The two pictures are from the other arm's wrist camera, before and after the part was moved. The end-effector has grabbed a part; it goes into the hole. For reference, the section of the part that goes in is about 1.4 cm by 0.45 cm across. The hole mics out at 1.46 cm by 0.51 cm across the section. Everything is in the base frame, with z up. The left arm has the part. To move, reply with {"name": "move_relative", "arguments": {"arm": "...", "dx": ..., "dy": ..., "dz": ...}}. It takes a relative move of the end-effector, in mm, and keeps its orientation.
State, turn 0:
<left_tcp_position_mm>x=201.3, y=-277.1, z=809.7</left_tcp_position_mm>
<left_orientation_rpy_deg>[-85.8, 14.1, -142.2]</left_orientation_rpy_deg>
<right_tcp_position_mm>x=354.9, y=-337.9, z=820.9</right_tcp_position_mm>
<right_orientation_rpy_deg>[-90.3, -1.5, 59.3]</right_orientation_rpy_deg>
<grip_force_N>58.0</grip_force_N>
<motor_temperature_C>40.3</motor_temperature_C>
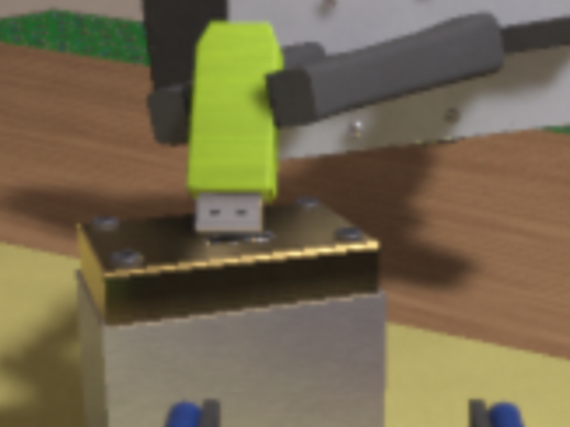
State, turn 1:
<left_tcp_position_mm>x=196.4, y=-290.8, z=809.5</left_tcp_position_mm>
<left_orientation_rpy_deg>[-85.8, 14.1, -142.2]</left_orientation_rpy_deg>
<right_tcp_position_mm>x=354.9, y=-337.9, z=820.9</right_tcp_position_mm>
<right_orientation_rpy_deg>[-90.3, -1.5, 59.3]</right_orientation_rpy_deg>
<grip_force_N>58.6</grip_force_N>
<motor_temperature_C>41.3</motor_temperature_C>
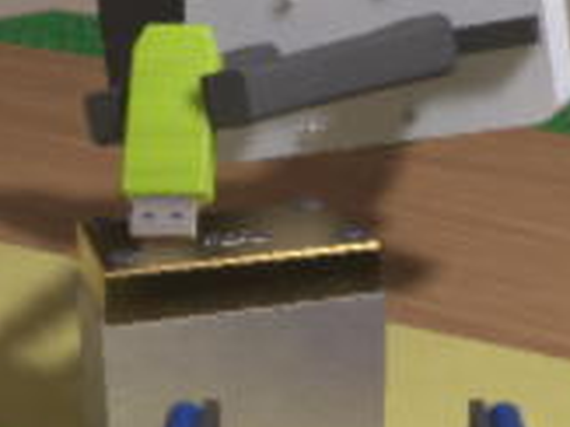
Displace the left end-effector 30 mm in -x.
{"name": "move_relative", "arguments": {"arm": "left", "dx": -30.0, "dy": 0.0, "dz": 0.0}}
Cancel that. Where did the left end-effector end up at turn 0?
x=201.3, y=-277.1, z=809.7
